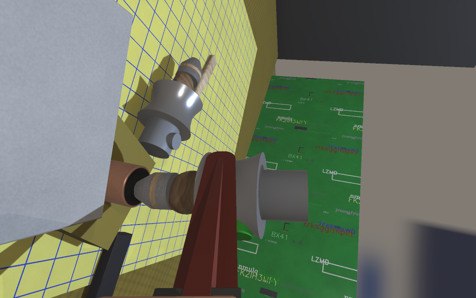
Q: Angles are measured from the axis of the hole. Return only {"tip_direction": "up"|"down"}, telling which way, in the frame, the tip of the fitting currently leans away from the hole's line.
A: {"tip_direction": "down"}
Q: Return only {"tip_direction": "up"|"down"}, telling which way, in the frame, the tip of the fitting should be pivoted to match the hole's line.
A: {"tip_direction": "up"}
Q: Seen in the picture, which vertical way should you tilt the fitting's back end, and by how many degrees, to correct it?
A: Down, 9°
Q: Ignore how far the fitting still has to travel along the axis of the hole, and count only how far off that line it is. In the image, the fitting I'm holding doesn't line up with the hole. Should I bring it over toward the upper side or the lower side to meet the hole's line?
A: upper
